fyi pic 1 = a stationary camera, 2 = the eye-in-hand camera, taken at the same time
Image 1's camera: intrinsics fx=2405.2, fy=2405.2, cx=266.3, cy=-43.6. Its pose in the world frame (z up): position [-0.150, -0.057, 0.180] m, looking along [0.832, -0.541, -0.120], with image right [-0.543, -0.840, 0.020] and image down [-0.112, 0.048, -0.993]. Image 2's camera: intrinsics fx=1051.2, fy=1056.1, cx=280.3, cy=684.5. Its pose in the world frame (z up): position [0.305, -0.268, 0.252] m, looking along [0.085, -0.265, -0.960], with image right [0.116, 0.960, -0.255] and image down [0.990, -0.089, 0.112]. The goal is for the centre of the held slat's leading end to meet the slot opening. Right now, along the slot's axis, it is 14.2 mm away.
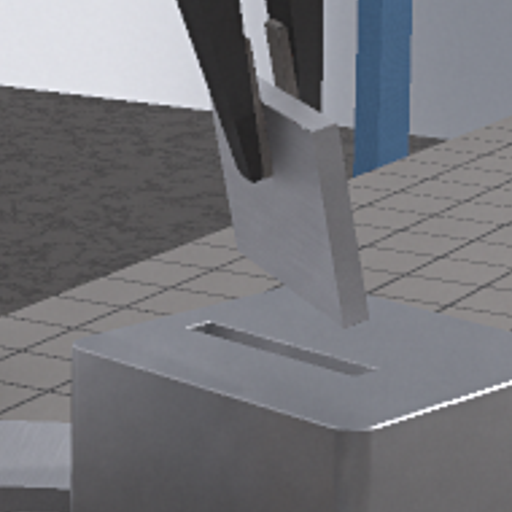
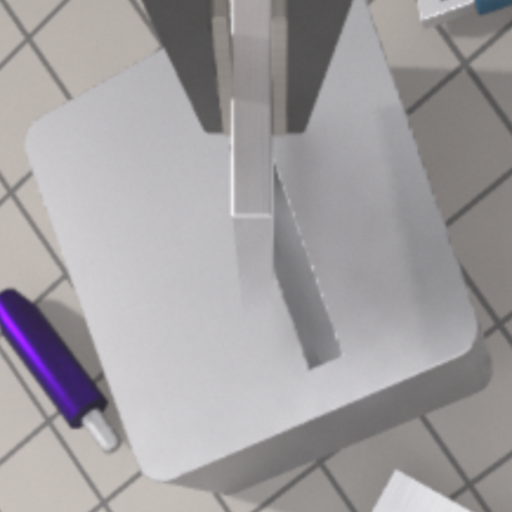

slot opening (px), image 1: (279, 347)
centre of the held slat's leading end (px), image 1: (301, 284)
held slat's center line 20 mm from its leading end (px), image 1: (285, 192)
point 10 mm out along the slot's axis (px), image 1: (280, 298)
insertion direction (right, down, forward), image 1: [-0.02, 0.99, 0.12]
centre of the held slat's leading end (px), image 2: (258, 193)
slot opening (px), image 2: (285, 249)
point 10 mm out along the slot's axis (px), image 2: (272, 234)
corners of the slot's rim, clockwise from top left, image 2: (229, 145), (261, 128), (341, 354), (309, 368)
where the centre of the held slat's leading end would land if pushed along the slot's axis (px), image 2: (278, 218)
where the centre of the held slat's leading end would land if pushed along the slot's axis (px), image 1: (299, 354)
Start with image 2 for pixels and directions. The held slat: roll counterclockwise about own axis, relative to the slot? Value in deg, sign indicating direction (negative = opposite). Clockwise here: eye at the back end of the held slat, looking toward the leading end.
-20
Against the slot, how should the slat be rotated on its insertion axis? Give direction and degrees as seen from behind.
Anticlockwise 20°
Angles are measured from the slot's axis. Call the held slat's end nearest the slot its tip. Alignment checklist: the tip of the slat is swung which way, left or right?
left
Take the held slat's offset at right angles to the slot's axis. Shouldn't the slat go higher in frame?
No
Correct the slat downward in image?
Yes
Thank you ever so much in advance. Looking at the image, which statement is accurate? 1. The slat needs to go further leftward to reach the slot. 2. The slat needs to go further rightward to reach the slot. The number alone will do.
2
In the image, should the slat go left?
No
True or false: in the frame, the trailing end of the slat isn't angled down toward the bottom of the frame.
True
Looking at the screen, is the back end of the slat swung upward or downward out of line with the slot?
upward
